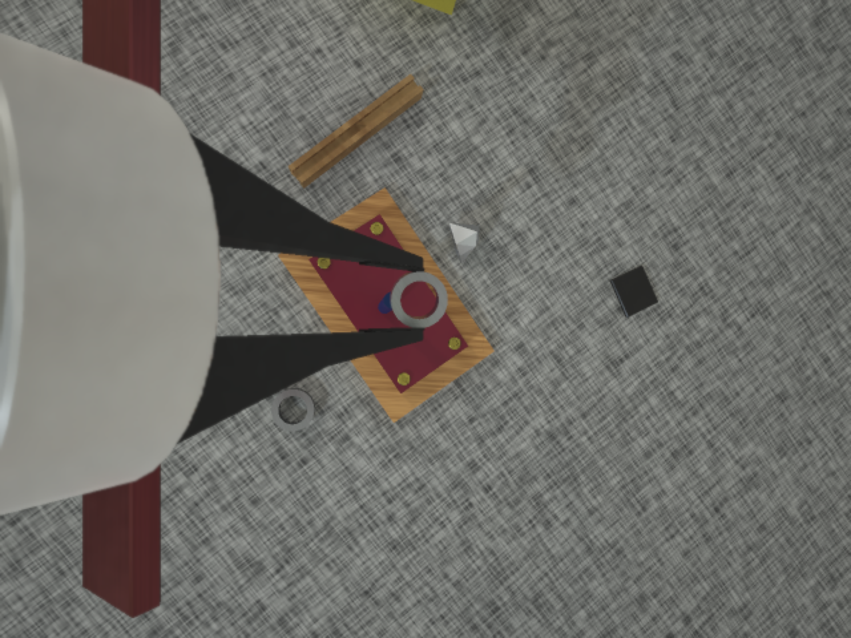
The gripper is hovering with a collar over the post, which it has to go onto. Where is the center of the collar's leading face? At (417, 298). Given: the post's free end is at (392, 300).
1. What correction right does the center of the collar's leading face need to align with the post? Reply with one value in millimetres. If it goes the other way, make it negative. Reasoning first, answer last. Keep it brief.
Leading end at (417, 298), post at (392, 300)
Gap along the axis ≈ 12.0 mm
Pushed straight on, it lands at (414, 300)
Its miss has a component of 22.0 px right
Scale that way ≈ 2.48 px/mm
Offset = 22.0 / 2.48 = 8.9 mm
=> -8.9
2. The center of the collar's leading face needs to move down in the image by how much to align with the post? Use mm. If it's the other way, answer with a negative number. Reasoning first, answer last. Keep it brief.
Leading end at (417, 298), post at (392, 300)
Gap along the axis ≈ 12.0 mm
Pushed straight on, it lands at (414, 300)
Its miss has a component of 0.2 px up in the image
Scale that way ≈ 2.48 px/mm
Offset = 0.2 / 2.48 = 0.1 mm
=> 0.1
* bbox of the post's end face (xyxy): [383, 291, 400, 308]
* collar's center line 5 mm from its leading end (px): (419, 299)
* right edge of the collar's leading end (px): (444, 298)
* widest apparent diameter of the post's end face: 17 px
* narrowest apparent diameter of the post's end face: 17 px
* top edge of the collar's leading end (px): (418, 270)
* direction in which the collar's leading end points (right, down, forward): [-0.16, -0.16, 0.97]
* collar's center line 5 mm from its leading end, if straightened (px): (419, 297)
